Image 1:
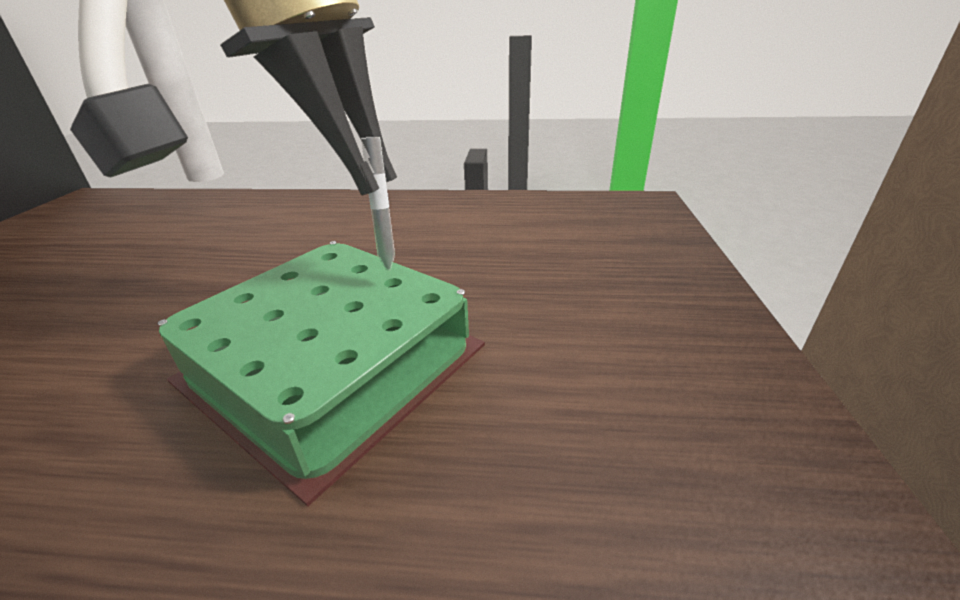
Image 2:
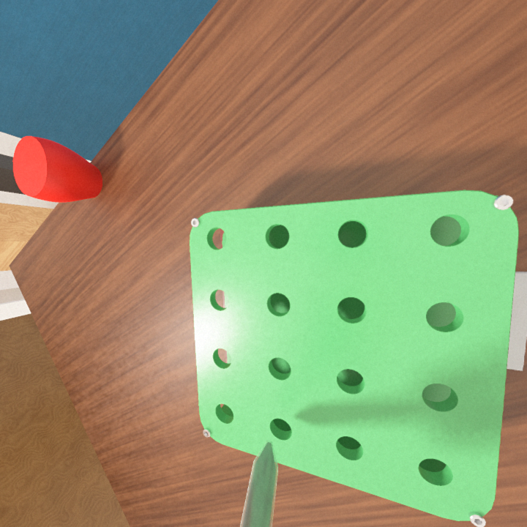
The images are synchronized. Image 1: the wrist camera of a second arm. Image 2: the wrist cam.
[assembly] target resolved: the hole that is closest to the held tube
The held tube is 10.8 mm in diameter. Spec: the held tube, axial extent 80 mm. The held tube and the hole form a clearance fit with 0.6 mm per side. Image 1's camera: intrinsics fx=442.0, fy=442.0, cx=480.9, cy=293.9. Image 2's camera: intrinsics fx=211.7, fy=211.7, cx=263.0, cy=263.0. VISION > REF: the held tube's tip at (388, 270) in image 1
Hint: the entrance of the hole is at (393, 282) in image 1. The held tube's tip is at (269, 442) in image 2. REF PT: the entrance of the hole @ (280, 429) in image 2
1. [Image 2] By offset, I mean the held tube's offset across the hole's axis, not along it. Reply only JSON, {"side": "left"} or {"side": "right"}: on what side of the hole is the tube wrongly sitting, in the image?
{"side": "left"}
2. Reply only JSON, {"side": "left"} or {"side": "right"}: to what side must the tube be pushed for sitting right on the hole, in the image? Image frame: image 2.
{"side": "right"}
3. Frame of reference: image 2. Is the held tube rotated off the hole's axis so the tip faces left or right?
left
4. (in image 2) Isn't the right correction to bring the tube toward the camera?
No
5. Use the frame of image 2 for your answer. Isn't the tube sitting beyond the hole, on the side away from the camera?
No
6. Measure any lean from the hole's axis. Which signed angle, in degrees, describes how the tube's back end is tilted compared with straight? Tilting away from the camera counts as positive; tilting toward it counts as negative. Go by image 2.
+6°
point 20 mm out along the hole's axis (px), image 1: (388, 256)
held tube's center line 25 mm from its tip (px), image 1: (383, 231)
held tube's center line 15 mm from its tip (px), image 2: (263, 481)
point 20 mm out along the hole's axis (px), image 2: (268, 467)
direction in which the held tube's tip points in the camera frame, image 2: [0.19, -0.24, 0.95]
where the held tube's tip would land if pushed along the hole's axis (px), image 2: (276, 421)
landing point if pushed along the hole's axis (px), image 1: (391, 286)
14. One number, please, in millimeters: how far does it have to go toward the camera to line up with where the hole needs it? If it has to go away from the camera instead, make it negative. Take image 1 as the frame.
-4.1 mm
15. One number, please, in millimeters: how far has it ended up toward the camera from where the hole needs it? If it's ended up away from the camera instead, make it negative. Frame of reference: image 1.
+4.1 mm
